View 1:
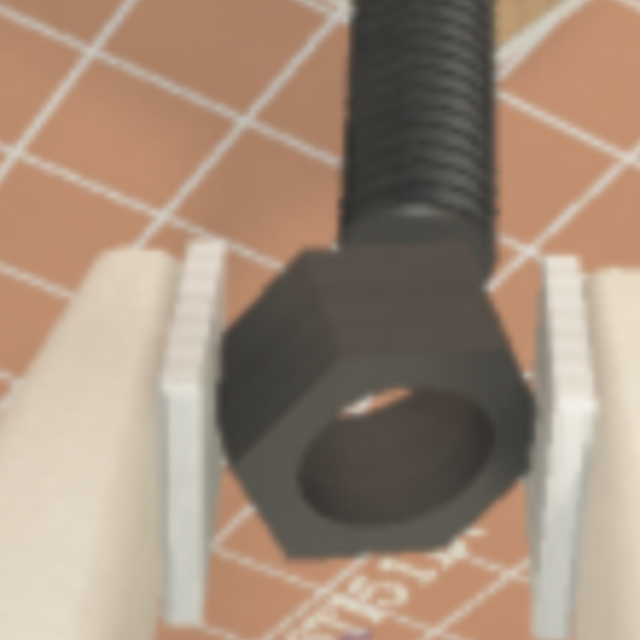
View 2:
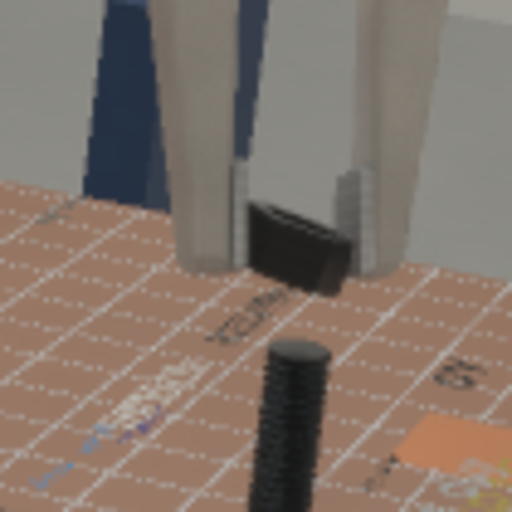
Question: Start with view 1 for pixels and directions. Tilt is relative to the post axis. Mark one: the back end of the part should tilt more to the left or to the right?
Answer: left
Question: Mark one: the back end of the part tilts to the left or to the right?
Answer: right
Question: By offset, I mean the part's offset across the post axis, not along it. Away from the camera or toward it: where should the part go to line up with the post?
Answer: Away from it
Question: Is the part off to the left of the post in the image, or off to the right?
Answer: It's off to the left.
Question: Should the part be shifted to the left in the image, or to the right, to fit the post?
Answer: It should be shifted to the right.
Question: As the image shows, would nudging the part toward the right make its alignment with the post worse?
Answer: No
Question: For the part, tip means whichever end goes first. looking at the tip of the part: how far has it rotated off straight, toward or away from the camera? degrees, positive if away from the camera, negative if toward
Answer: +5°
